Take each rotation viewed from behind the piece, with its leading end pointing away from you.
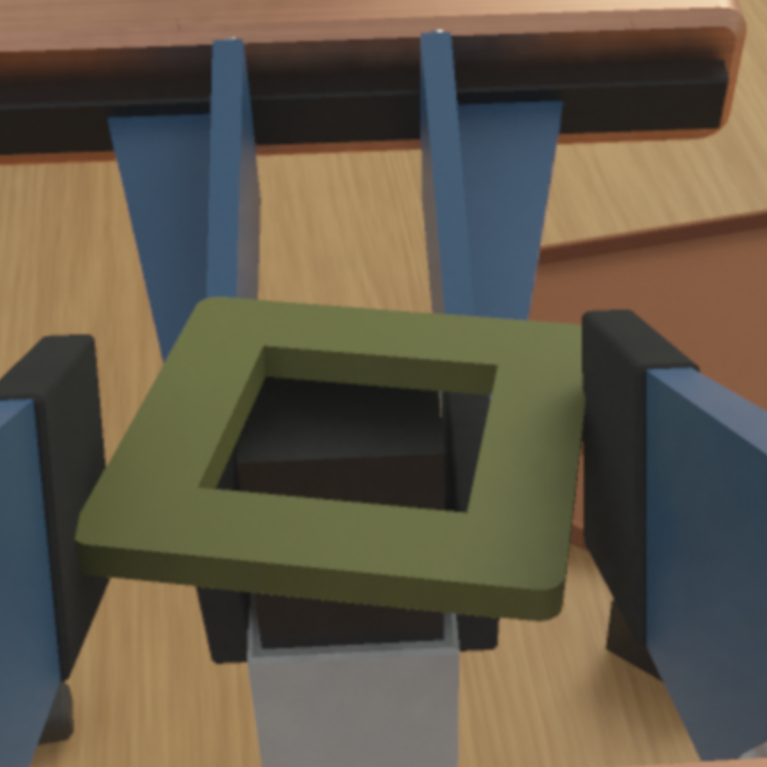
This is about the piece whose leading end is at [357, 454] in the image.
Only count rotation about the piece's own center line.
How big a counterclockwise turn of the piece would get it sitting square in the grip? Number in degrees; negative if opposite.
+13

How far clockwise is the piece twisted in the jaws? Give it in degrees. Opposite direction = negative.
+13
